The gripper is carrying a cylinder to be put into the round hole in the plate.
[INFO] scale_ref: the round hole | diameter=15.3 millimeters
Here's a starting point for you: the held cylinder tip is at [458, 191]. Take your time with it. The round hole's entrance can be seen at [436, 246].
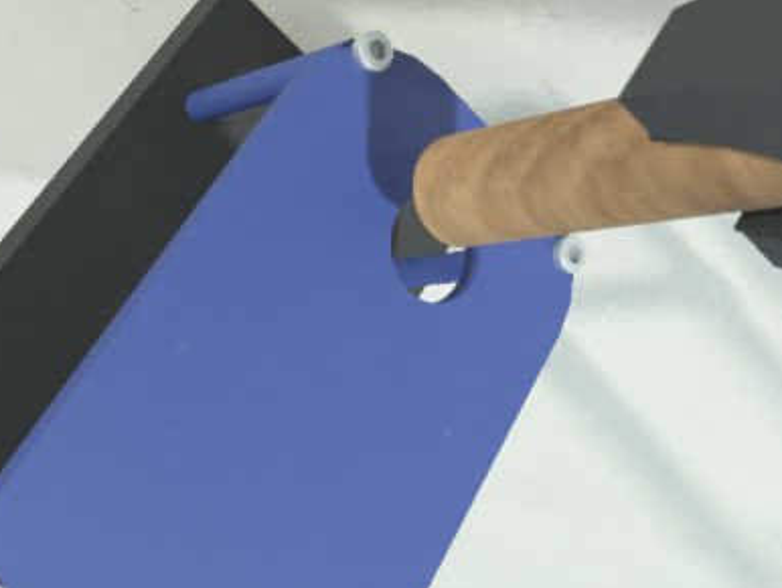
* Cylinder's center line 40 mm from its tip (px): [688, 150]
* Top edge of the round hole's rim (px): [428, 190]
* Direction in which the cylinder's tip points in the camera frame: [-0.68, 0.14, 0.72]
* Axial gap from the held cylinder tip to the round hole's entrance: 10 mm
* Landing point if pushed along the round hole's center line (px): [412, 199]
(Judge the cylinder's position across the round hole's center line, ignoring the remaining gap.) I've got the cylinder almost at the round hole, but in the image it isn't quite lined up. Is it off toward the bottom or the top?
top
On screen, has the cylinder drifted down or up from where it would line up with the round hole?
Up
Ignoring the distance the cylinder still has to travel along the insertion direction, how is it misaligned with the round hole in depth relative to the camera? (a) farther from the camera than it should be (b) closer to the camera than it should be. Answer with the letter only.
b
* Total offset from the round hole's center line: 7 mm
